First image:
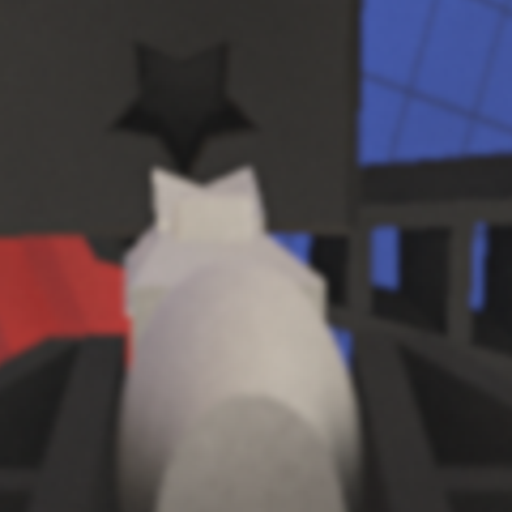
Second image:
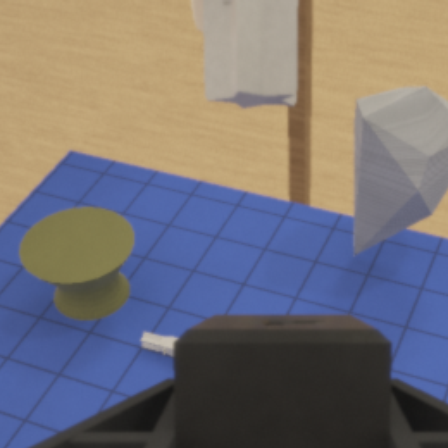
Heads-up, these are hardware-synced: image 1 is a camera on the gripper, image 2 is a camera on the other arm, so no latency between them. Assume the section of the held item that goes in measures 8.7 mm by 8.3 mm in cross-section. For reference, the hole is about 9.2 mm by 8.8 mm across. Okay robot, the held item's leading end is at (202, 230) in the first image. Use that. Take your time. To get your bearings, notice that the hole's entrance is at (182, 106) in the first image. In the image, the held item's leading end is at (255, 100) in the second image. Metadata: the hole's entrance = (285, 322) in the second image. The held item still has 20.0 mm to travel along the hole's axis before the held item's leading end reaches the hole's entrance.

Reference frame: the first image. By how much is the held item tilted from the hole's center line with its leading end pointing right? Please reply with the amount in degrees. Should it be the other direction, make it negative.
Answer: -2
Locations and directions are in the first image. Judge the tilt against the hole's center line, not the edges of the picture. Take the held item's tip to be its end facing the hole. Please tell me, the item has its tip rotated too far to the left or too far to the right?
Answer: Too far to the left.
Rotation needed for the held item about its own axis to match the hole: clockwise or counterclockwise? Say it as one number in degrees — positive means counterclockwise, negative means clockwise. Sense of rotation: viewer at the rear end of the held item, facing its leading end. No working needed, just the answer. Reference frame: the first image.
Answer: 0
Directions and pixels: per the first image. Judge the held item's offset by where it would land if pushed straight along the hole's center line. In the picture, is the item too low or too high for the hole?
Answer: It's too low in the picture.
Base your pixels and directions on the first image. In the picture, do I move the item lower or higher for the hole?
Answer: Move it higher in the picture.
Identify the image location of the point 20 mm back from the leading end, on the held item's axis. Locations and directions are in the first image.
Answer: (220, 348)
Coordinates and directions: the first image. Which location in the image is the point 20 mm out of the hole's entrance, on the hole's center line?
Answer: (181, 184)
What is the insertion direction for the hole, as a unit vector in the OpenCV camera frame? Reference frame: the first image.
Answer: [-0.02, -0.35, 0.94]
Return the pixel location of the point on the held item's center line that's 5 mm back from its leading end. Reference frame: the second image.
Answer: (255, 40)
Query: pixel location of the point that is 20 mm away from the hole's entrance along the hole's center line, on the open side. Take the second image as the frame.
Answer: (285, 102)
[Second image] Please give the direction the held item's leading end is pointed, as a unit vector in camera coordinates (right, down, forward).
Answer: [0.00, 0.98, 0.21]
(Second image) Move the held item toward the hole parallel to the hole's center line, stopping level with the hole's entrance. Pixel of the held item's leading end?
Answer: (256, 322)
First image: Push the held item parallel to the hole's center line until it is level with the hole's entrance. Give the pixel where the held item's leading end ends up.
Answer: (200, 146)
